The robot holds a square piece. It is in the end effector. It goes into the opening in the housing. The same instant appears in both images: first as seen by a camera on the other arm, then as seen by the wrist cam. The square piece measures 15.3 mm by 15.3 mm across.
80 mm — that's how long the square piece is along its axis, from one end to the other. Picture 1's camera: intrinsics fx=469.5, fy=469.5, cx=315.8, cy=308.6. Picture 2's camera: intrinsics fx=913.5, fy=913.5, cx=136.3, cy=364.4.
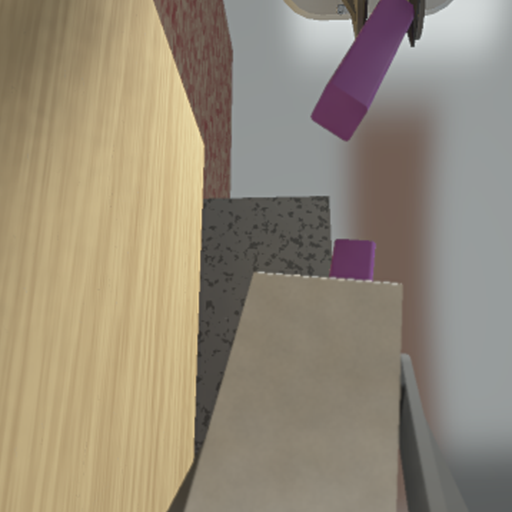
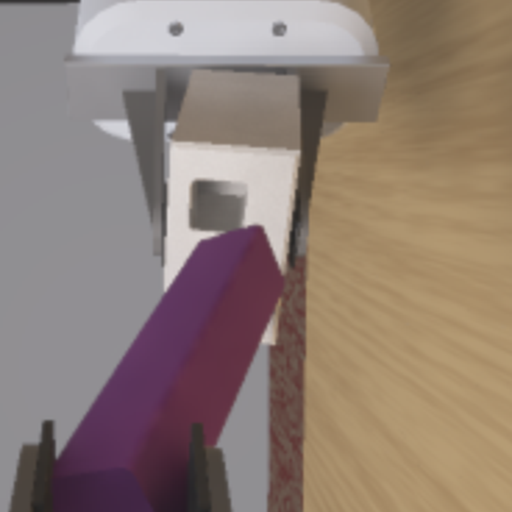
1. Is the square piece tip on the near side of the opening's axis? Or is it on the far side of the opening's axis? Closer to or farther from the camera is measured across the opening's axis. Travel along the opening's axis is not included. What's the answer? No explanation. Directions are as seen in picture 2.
near side
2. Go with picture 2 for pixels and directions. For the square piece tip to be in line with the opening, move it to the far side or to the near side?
far side
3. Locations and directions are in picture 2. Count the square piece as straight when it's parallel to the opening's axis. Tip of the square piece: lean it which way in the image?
Left
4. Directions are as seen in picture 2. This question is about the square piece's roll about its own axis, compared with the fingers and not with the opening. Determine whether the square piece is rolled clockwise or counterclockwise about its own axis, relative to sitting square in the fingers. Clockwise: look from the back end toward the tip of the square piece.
counterclockwise
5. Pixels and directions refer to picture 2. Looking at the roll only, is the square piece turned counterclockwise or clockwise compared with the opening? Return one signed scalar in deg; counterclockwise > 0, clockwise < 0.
27
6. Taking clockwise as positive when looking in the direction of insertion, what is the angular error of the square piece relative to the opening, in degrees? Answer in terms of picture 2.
-27°
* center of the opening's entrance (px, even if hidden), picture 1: [341, 319]
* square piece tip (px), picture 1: [338, 113]
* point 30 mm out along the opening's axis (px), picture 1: [351, 241]
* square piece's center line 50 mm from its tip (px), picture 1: [375, 46]
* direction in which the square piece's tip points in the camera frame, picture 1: [-0.32, 0.76, -0.57]
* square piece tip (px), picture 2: [240, 264]
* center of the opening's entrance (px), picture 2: [217, 207]
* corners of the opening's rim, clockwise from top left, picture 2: [191, 179], [247, 183], [242, 234], [188, 230]
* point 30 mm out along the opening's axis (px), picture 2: [209, 255]
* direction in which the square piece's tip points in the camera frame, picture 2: [0.32, -0.52, 0.79]
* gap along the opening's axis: 69.5 mm
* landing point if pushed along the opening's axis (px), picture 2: [252, 145]
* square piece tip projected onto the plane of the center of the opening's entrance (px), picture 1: [307, 269]
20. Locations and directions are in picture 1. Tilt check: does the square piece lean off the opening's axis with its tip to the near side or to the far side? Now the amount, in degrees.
far side, 1°
